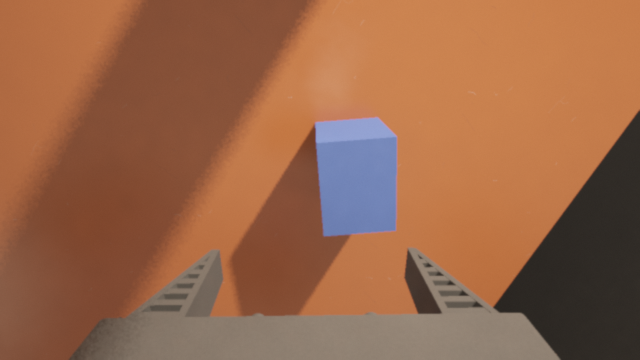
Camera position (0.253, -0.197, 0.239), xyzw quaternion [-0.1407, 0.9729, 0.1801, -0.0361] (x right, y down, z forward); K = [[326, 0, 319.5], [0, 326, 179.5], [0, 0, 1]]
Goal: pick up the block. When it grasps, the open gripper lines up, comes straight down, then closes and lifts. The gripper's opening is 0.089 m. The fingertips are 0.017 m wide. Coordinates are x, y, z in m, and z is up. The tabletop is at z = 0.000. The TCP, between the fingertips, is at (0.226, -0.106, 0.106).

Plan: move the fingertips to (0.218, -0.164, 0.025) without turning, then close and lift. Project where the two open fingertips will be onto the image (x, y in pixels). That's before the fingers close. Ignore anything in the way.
(282, 122) and (416, 122)

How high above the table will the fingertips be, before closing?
0.025 m

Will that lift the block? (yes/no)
yes

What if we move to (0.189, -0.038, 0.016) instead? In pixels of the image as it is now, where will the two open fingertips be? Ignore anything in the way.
(280, 275) and (387, 274)

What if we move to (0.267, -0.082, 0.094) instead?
(141, 269) and (310, 268)

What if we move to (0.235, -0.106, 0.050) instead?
(231, 208) and (369, 207)
